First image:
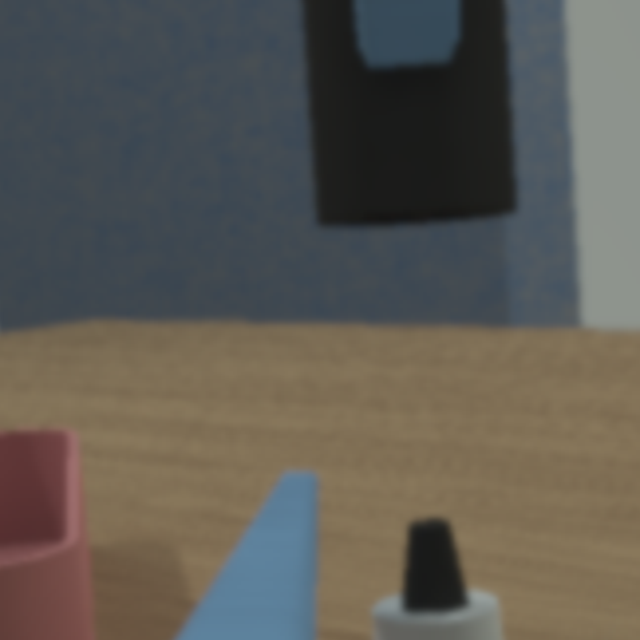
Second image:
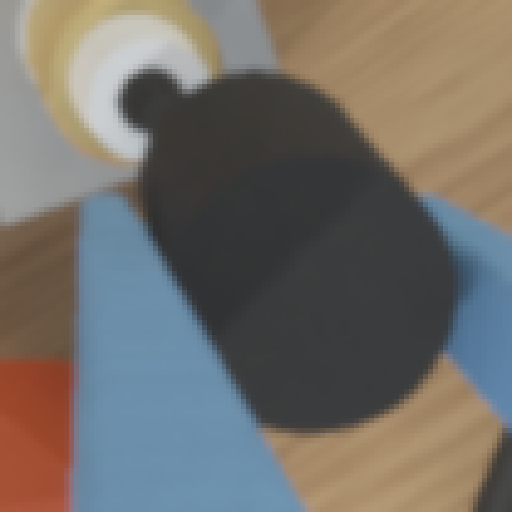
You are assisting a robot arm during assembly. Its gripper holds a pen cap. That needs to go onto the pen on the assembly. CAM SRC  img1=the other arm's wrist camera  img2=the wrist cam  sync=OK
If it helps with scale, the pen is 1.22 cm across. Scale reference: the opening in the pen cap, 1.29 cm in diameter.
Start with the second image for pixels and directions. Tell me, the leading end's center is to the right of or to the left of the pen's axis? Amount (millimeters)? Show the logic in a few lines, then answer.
Leading end at [252, 182], pen at [163, 116]
Gap along the axis ≈ 26.0 mm
Pushed straight on, it lands at [196, 114]
Its miss has a component of 32.8 px to the right
Scale that way ≈ 11.87 px/mm
Offset = 32.8 / 11.87 = 2.8 mm
Answer: right, 2.8 mm
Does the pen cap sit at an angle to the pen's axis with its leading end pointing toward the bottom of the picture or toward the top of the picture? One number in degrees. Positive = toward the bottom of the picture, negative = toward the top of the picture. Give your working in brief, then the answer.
Leading end at [252, 182]
30 mm back along its center line: [303, 281]
If it were straight, that would be at [346, 294]
The difference has a component of 12.1 px toward the top of the picture
At about 16.44 px/mm, that's 12.1 / 16.44 = 0.7 mm
Its tail end leans asin(0.7 / 30) = 1° that way, so its leading end points toward the bottom of the picture
Answer: 1
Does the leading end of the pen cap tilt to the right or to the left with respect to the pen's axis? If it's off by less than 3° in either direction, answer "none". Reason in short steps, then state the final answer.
Leading end at [252, 182]
30 mm back along its center line: [303, 281]
If it were straight, that would be at [346, 294]
The difference has a component of 43.8 px to the left
At about 17.01 px/mm, that's 43.8 / 17.01 = 2.6 mm
Its tail end leans asin(2.6 / 30) = 5° that way, so its leading end points to the right
Answer: right
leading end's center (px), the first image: [417, 219]
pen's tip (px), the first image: [429, 522]
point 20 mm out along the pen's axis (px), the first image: [413, 290]
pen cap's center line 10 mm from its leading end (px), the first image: [409, 96]
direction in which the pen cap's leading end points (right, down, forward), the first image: [0.07, 1.00, 0.07]
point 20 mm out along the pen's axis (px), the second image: [201, 167]
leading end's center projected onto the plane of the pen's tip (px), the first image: [438, 529]
